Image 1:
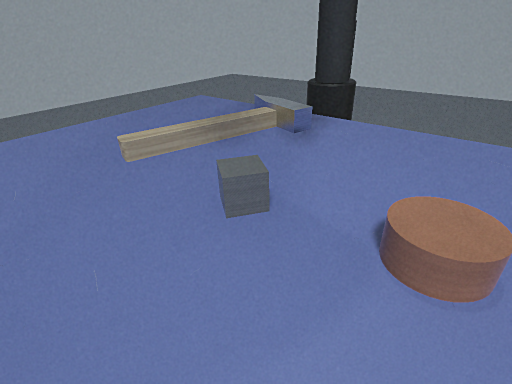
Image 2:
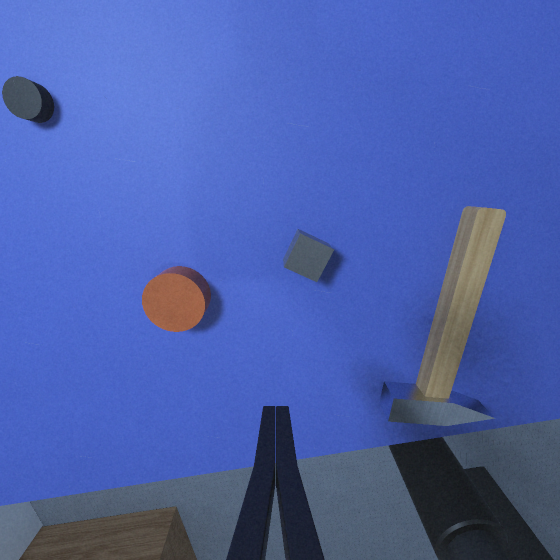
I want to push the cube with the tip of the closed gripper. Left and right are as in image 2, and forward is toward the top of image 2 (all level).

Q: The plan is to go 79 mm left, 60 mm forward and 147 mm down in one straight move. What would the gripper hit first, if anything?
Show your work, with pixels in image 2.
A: Path of the gripper's tip: (275, 415) to (184, 235)
Height above the table: 166 mm to 20 mm
Nothing is in the way.
Answer: Nothing
